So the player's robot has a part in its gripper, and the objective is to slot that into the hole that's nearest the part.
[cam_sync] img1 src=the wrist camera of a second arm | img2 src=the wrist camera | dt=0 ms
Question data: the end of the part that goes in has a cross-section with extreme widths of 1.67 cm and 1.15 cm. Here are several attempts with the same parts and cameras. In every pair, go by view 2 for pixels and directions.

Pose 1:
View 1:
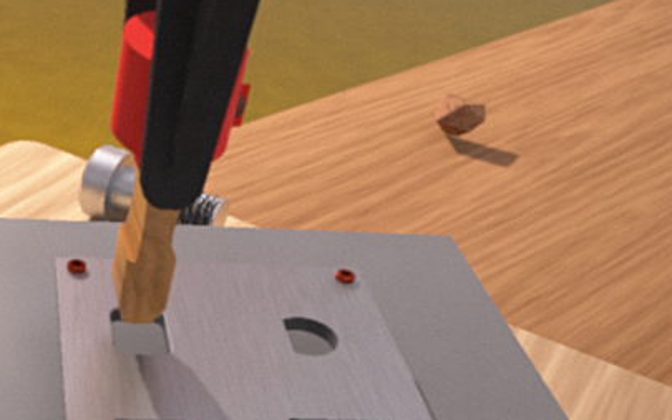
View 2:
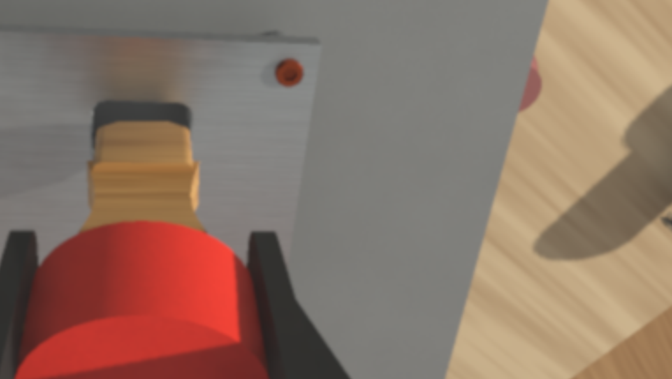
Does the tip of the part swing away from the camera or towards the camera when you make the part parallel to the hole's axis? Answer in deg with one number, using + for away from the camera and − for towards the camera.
2
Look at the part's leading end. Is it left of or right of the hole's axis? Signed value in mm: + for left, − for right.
0
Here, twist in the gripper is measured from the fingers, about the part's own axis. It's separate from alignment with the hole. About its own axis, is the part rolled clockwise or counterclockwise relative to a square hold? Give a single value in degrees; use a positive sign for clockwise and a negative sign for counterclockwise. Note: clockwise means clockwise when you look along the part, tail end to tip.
0
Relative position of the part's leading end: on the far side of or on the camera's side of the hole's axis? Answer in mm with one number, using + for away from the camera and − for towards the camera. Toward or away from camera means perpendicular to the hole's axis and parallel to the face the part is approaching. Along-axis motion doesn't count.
-2
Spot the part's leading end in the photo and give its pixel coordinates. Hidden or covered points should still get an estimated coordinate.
(143, 138)
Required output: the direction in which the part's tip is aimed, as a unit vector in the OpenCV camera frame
[0.01, -0.48, 0.87]

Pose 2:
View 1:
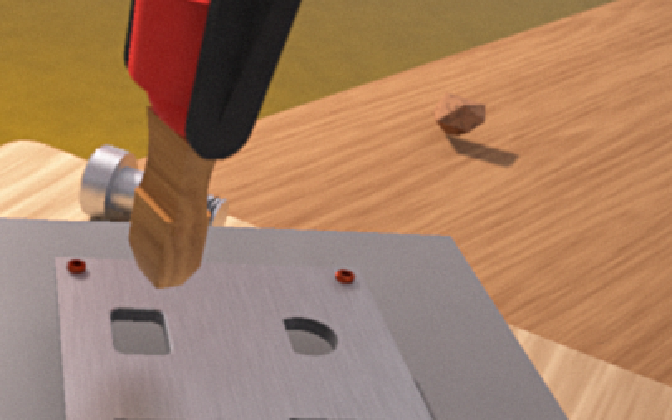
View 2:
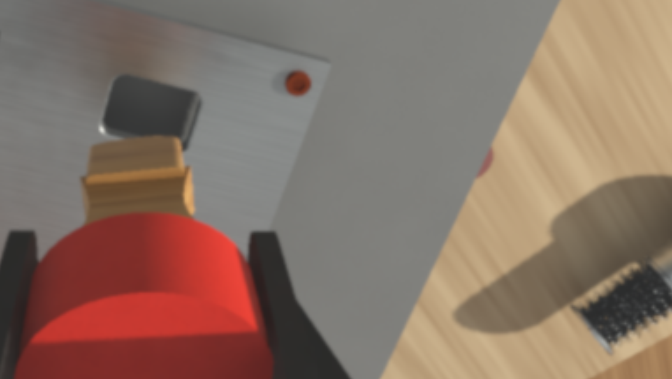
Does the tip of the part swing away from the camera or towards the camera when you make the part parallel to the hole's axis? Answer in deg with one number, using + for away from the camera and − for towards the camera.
0
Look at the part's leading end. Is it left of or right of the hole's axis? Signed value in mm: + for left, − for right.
3
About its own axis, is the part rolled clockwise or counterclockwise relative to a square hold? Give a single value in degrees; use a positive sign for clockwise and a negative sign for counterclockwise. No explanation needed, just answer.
-6
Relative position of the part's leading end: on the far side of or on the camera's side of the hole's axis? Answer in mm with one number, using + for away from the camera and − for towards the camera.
1
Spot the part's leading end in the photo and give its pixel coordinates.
(136, 155)
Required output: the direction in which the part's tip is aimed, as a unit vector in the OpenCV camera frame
[-0.01, -0.41, 0.91]
